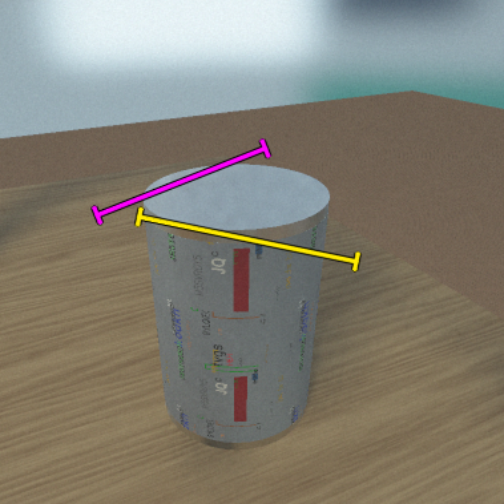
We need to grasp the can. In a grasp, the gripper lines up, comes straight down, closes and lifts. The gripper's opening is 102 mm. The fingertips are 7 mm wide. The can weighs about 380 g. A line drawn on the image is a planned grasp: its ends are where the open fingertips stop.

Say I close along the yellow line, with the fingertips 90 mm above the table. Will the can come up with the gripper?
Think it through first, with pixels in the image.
Open fingertips: (139, 216) and (356, 261)
Way in: clear.
The fingers overlap it by 20 mm from their tips.
Width at the pads: 73 mm
Once gripped, the pads press on it head-on.
Weight: about 380 g
Center of mass: (235, 306), 1 mm horizontally from the middle of where it's gripped
The pads can hold that.
Answer: Yes
